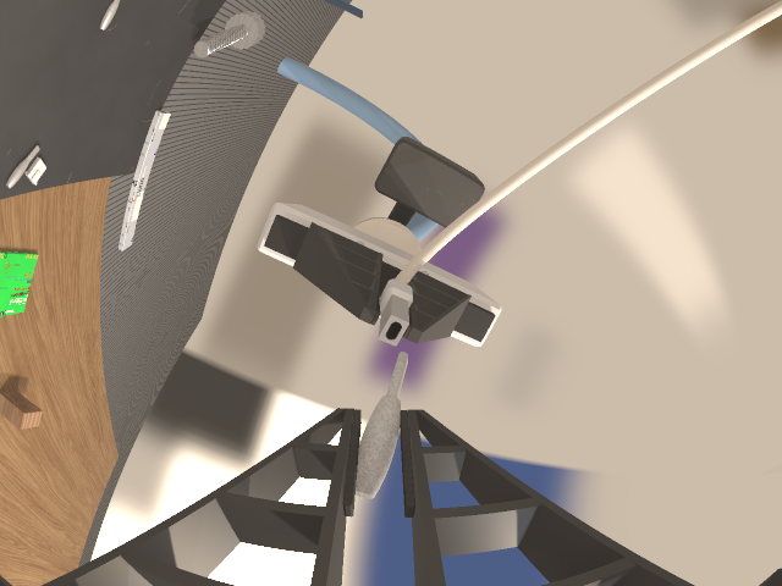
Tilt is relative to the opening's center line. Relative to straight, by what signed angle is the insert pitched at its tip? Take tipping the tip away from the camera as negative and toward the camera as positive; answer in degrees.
+17°
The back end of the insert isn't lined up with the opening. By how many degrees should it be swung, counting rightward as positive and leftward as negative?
+13°
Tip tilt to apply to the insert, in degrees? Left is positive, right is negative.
+13°
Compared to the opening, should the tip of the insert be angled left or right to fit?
Left.
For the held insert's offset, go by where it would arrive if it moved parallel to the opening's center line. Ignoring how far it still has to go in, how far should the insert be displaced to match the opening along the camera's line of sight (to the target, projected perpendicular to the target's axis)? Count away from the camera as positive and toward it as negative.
-1.4 mm
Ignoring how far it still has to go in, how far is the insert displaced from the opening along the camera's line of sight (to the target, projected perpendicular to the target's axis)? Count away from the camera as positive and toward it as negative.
+1.4 mm
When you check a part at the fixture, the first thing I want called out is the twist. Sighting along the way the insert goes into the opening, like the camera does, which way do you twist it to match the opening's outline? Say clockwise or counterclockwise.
clockwise
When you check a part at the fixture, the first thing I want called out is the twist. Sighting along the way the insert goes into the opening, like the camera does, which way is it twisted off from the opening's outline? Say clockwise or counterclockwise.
counterclockwise
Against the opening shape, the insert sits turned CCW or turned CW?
CCW
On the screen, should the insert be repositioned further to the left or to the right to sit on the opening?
It should be repositioned further to the left.
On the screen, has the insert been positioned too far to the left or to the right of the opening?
It has been positioned too far to the right.
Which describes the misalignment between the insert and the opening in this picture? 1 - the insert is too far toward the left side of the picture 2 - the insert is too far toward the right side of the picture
2
